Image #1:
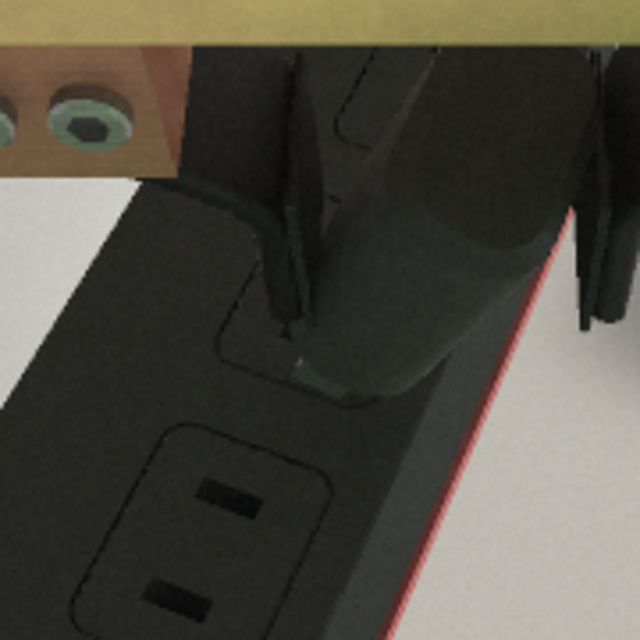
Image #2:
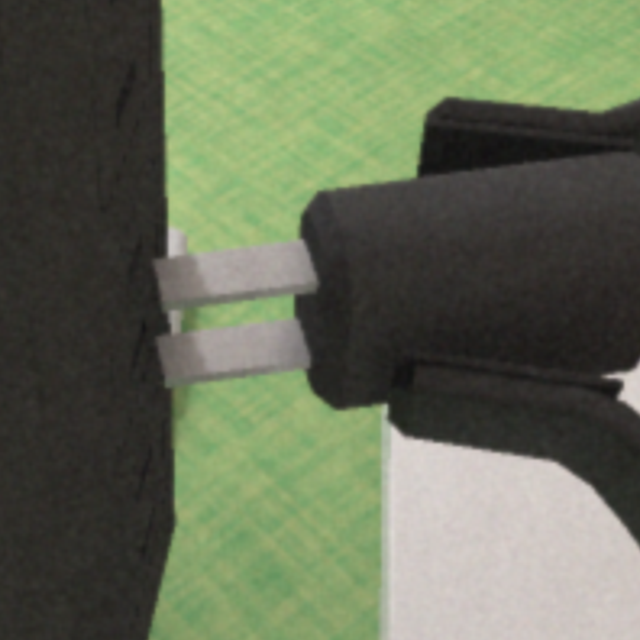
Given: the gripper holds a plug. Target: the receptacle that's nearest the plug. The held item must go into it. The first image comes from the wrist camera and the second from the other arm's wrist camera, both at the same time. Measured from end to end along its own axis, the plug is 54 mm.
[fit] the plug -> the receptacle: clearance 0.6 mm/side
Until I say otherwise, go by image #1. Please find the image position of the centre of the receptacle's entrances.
(333, 295)

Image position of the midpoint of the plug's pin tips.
(337, 338)

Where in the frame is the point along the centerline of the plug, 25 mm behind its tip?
(403, 258)

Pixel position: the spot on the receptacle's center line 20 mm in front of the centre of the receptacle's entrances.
(320, 202)

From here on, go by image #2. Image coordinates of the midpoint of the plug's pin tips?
(155, 325)

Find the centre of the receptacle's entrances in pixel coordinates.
(136, 308)

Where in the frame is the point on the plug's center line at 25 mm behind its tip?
(381, 295)

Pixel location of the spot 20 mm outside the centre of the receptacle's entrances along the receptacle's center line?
(330, 336)

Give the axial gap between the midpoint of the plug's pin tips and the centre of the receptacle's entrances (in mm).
1.2

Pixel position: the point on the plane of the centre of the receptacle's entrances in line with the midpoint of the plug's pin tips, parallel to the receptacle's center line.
(144, 323)

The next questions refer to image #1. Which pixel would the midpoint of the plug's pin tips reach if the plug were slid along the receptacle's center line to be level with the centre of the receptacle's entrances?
(338, 343)

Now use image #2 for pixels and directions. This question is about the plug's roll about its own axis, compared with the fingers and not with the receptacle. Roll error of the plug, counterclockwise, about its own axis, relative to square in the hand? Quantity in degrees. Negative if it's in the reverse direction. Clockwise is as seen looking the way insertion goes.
-22

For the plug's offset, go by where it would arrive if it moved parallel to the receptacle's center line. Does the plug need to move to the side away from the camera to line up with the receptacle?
No

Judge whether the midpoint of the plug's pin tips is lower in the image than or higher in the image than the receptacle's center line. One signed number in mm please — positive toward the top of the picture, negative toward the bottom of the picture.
-1.5

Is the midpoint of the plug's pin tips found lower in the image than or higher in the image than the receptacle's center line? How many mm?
1.5 mm lower

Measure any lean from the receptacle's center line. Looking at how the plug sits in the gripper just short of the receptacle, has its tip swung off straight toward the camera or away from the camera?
Its tip has swung 15° toward the camera.

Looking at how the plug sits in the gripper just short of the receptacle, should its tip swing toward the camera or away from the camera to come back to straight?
Its tip should swing 15° away from the camera.

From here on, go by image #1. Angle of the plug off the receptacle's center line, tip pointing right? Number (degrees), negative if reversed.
-18

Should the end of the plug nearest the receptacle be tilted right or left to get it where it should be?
right
